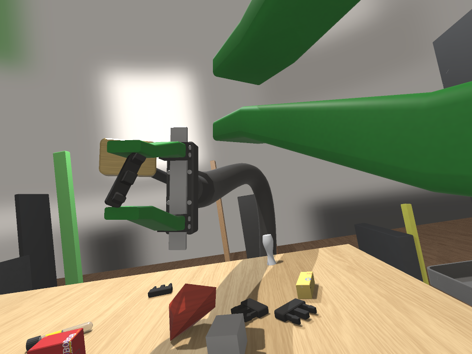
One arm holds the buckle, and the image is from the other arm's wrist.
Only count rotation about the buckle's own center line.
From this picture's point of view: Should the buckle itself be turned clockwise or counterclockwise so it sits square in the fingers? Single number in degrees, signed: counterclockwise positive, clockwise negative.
+23
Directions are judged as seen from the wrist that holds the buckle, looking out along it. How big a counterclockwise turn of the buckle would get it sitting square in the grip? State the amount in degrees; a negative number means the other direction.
-23
